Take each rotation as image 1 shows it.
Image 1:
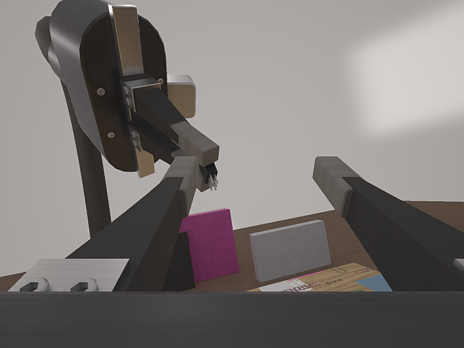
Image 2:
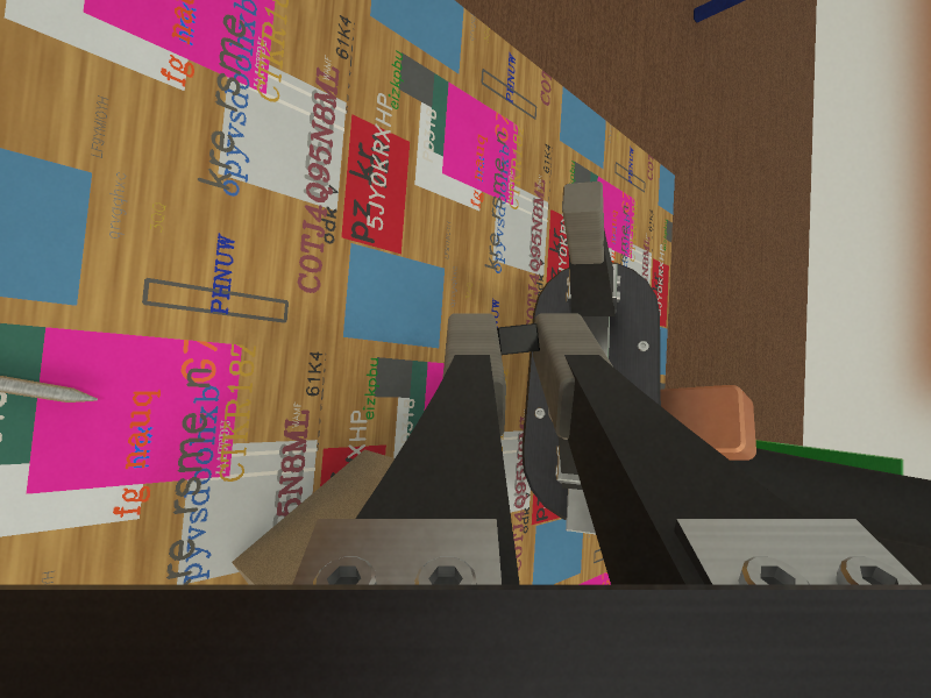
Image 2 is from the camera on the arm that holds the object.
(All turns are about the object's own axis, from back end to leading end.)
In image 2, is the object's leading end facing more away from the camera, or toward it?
Away
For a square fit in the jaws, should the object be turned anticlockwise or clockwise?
Anticlockwise
